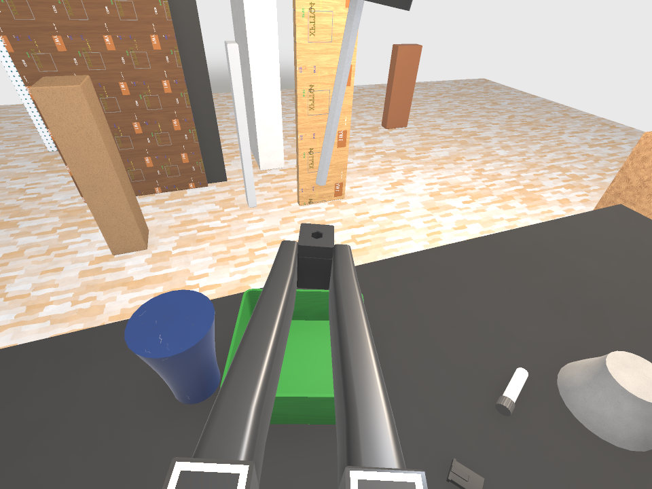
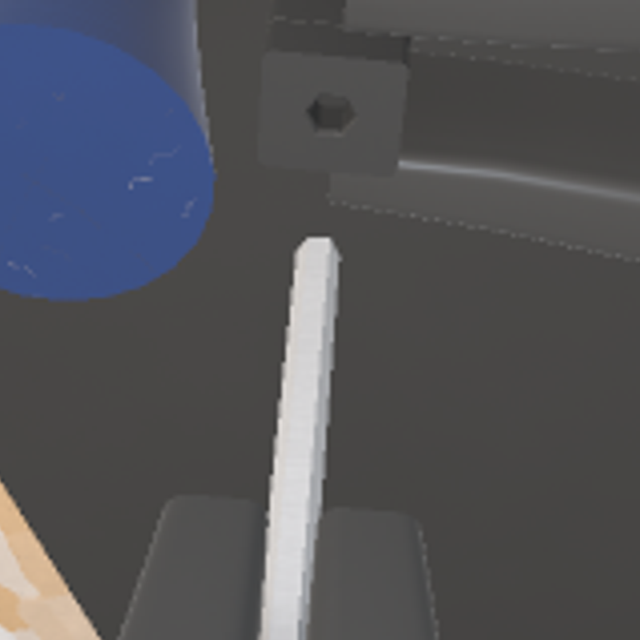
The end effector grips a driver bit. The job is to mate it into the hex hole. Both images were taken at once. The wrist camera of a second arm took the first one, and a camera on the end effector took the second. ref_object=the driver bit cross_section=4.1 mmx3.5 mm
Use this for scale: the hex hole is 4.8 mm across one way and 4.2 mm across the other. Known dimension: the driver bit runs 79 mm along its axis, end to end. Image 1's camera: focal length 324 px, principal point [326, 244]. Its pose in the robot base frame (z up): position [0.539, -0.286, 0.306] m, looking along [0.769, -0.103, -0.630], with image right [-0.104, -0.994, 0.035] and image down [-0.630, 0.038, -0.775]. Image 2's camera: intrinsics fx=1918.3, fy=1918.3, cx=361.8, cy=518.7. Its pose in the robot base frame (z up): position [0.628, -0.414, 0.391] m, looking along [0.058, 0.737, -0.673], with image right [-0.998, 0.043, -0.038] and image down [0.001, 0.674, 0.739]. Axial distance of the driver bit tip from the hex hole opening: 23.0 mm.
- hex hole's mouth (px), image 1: [316, 234]
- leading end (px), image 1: [320, 183]
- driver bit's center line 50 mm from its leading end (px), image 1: [354, 15]
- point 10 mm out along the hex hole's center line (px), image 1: [318, 214]
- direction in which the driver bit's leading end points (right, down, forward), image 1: [-0.19, 0.76, 0.62]
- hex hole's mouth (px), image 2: [331, 115]
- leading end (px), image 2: [318, 252]
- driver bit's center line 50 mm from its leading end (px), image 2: [286, 601]
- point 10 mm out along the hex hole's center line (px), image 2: [326, 172]
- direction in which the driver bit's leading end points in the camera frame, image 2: [0.03, -0.63, 0.78]
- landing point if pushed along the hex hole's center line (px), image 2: [330, 115]
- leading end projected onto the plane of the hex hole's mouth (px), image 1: [316, 234]
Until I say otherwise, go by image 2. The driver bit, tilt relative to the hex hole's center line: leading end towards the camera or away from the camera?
away
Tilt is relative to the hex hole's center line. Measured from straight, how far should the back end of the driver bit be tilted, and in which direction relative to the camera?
7°, away from the camera
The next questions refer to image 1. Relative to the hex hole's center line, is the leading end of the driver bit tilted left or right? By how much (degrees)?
left, 7°
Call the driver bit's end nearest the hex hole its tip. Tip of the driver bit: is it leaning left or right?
Left.
